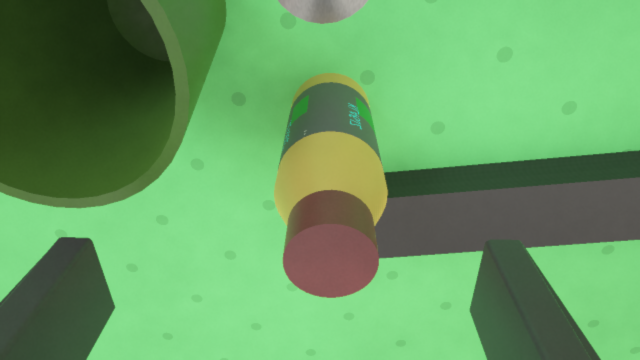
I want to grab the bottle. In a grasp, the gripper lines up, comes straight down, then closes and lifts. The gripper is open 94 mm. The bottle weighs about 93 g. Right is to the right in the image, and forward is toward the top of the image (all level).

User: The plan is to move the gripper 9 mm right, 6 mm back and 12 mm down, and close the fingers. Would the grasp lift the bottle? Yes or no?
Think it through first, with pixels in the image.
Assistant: Open fingertips: (160, 262) and (493, 264)
Their height above the table: 120 mm
Way in: clear.
Between the pads: nothing. They close 2 mm short of it.
Answer: No

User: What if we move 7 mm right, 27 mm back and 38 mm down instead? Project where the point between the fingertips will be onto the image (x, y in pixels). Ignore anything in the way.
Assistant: (320, 259)

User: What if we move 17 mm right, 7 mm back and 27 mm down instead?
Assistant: (350, 232)

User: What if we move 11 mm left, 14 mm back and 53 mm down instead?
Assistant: (271, 204)

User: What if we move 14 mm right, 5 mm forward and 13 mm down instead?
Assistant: (343, 231)
